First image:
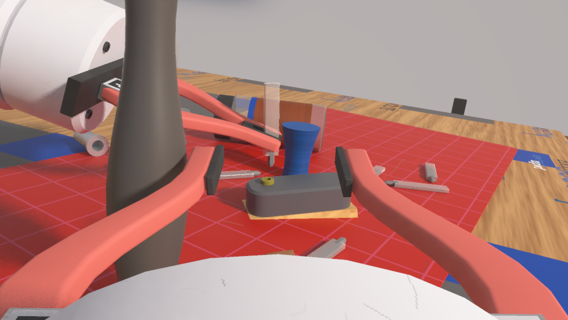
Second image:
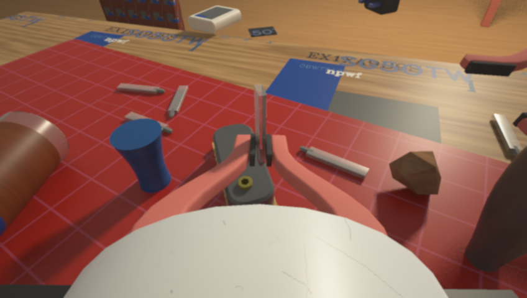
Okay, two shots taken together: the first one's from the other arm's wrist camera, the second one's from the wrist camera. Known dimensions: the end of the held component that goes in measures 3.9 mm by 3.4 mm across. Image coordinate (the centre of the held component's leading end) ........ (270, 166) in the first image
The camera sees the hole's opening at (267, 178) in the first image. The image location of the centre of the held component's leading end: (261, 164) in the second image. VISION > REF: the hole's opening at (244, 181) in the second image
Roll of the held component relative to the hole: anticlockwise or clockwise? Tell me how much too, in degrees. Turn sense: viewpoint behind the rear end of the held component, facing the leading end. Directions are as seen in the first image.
Can't tell exactly from this view: somewhere between 26 deg clockwise and 8 deg anticlockwise. I'd look again from closer, or from another side.
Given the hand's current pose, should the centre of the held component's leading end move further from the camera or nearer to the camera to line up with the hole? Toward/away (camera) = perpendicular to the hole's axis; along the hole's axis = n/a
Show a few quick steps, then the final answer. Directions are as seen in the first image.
The first image: leading end at (270, 166), hole at (267, 178)
The second image: leading end at (261, 164), hole at (244, 181)
Let g be the gap along the axis, d the offset away from the first image's camera, and s the offset to the right in the first image
s ≈ 2.0 mm
In the first image it looks 6.9 mm out along the axis: 0.93 g + 0.36 d = 6.9
In the second image it looks 8.9 mm across the axis (right is positive): -1.0 d + 0.07 s = 8.9
Solving: g = 10.8 mm, d = -8.8 mm
Final answer: further
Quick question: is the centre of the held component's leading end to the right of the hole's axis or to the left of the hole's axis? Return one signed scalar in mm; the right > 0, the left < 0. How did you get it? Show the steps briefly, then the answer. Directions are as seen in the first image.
Leading end at (270, 166), hole at (267, 178)
Gap along the axis ≈ 10.8 mm
Pushed straight in, it lands at (270, 184)
Its miss has a component of 3.5 px to the right
Scale that way ≈ 1.77 px/mm
Offset = 3.5 / 1.77 = 2.0 mm
Final answer: 2.0
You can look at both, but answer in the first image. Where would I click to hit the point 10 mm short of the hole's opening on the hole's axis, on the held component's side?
(267, 162)
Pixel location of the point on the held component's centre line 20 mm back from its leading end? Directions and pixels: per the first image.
(271, 131)
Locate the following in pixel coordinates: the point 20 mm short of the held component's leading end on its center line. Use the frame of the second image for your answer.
(260, 136)
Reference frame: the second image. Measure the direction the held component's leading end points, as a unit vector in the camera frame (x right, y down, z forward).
[0.00, 0.70, 0.72]
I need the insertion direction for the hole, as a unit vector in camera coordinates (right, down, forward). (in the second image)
[0.01, 0.70, 0.72]
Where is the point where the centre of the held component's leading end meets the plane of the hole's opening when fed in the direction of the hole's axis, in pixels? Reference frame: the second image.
(261, 177)
